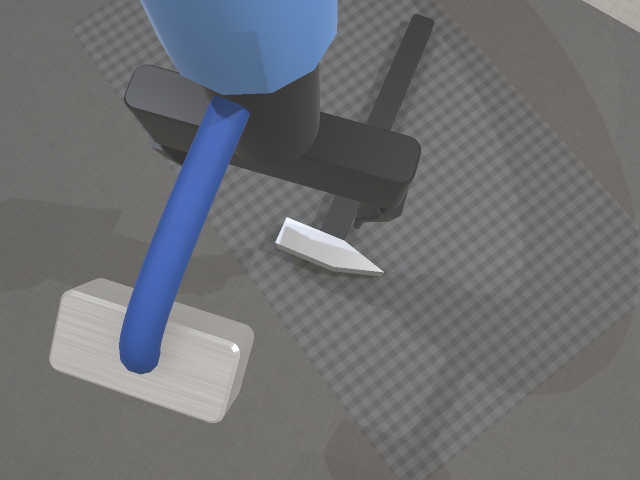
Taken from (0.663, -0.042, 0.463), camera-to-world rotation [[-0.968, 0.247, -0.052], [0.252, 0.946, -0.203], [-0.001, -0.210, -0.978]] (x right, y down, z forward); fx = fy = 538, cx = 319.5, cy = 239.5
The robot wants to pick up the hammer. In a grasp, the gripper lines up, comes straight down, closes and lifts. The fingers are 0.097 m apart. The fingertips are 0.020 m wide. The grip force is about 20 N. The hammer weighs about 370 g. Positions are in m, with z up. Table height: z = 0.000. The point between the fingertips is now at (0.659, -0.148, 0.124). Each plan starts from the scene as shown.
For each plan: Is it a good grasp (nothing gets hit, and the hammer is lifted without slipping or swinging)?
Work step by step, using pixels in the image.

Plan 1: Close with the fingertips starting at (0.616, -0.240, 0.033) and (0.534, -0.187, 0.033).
Open fingertips: (315, 113) and (424, 146)
Their height above the table: 0.033 m
Way in: clear.
Between the pads: nothing. They close 0.016 m short of it.
Answer: No

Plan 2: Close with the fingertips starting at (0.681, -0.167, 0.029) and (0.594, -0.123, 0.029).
Open fingertips: (262, 212) and (376, 236)
Their height above the table: 0.029 m
Way in: clear.
Between the pads: nothing. They close 0.005 m short of it.
Answer: No
